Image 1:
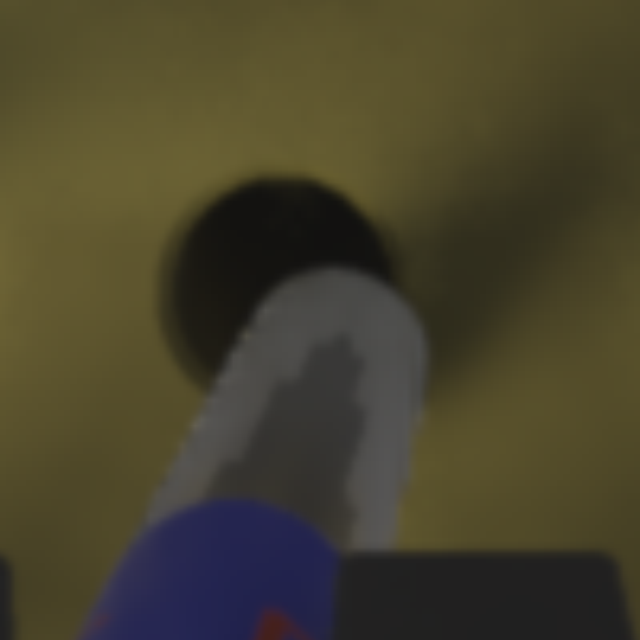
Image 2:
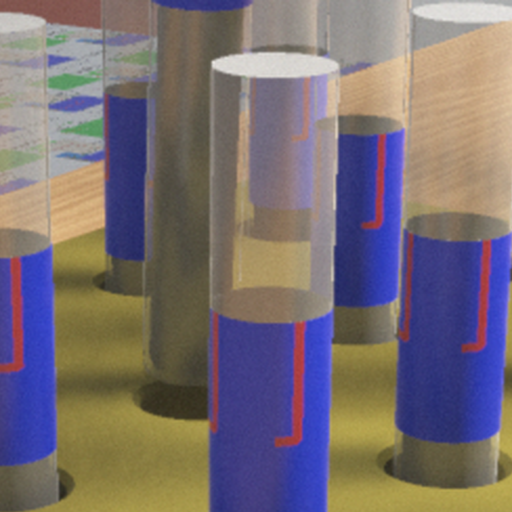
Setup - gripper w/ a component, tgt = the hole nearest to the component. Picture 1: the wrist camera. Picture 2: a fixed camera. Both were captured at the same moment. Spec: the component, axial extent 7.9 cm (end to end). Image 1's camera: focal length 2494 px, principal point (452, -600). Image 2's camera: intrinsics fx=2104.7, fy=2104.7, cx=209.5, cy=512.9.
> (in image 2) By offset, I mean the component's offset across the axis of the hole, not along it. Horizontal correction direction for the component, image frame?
right
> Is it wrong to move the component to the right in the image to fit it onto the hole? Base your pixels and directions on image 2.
No
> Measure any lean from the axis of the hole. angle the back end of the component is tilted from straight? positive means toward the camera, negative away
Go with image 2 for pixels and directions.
+2°
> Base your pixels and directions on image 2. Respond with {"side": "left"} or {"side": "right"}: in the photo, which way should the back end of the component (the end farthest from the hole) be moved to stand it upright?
{"side": "left"}
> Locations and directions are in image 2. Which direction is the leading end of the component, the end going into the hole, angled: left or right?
left
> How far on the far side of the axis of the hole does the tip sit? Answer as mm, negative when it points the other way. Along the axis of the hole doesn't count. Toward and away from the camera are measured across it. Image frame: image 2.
4
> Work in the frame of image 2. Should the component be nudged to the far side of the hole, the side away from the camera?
No
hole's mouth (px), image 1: (281, 291)
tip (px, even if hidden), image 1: (335, 364)
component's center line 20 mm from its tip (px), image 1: (292, 480)
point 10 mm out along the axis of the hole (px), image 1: (267, 341)
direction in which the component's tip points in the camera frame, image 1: [0.05, 0.12, 0.99]
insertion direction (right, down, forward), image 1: [0.00, 0.10, 0.99]
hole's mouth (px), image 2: (196, 398)
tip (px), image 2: (188, 370)
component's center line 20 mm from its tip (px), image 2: (194, 191)
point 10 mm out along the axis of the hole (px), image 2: (196, 308)
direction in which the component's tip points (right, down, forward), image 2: [-0.04, 0.90, 0.43]
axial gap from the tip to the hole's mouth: 2 mm
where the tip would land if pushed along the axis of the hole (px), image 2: (188, 384)
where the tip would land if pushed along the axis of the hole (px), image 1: (336, 356)
